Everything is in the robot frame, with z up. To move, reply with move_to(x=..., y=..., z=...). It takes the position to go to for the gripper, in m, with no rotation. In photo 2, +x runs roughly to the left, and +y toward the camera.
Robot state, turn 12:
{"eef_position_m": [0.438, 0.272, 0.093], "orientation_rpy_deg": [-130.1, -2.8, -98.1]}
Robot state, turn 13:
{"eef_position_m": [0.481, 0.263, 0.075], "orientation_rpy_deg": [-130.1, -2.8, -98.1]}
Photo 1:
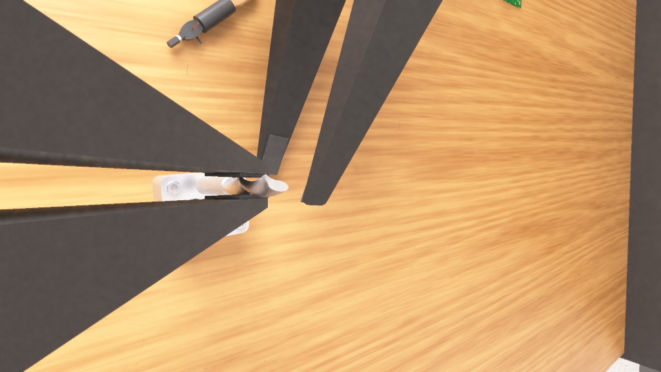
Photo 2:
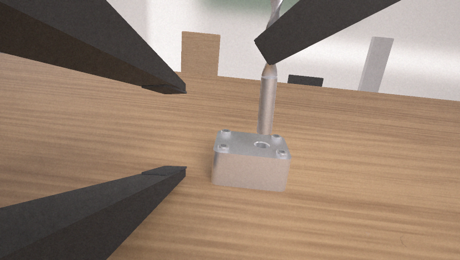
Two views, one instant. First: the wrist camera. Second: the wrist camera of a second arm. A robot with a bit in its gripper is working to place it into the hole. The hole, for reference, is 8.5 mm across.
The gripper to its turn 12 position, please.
move_to(x=0.438, y=0.272, z=0.093)

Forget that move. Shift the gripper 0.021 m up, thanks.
move_to(x=0.481, y=0.263, z=0.096)
